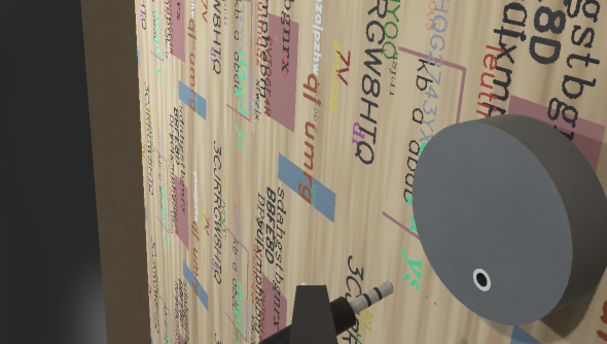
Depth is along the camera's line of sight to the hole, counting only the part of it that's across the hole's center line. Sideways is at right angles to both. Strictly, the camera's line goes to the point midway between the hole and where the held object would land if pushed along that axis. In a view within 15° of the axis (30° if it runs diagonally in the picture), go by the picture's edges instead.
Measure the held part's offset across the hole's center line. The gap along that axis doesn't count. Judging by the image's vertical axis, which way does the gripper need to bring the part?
Down
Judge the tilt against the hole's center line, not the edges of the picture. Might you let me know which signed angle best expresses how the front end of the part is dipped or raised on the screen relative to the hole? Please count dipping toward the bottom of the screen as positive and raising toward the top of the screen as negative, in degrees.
-8°
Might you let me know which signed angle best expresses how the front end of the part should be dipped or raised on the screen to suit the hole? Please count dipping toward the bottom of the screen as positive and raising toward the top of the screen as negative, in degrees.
+8°
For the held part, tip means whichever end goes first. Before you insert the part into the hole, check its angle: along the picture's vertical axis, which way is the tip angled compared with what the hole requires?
Up
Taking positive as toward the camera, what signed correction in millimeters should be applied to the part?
+1.4 mm
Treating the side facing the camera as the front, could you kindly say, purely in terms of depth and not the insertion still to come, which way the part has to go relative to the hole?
Toward the front
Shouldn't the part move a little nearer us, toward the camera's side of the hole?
Yes
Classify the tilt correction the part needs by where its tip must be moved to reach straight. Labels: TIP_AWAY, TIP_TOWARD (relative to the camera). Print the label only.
TIP_AWAY
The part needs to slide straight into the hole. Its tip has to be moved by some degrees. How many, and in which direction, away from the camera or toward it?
11 degrees, away from the camera.
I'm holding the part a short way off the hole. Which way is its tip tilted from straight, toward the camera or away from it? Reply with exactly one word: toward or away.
toward
